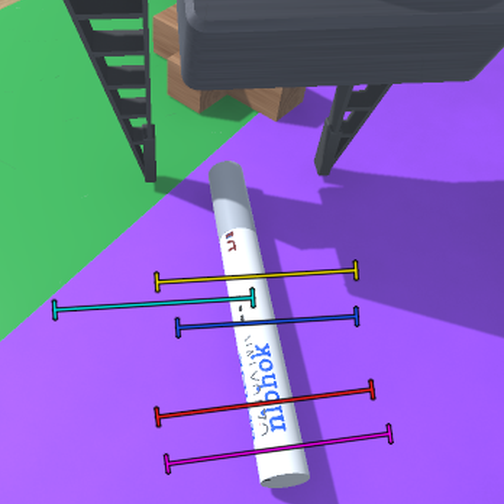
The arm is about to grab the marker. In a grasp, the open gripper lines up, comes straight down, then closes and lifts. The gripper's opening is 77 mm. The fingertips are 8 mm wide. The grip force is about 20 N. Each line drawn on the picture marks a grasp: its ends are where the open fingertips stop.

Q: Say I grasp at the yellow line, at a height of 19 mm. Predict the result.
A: The fingers miss it, and close on air.
